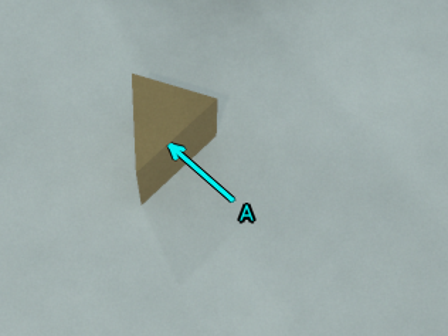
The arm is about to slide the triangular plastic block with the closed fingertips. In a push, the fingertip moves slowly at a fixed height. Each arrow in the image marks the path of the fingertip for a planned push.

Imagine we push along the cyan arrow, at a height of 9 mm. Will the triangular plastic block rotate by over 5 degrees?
No.
